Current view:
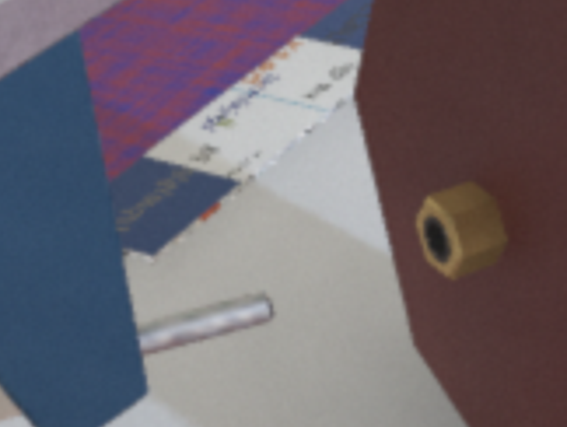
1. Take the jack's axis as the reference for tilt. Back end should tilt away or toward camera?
toward

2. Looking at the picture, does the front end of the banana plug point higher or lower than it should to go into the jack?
lower

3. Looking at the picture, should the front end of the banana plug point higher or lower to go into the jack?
higher
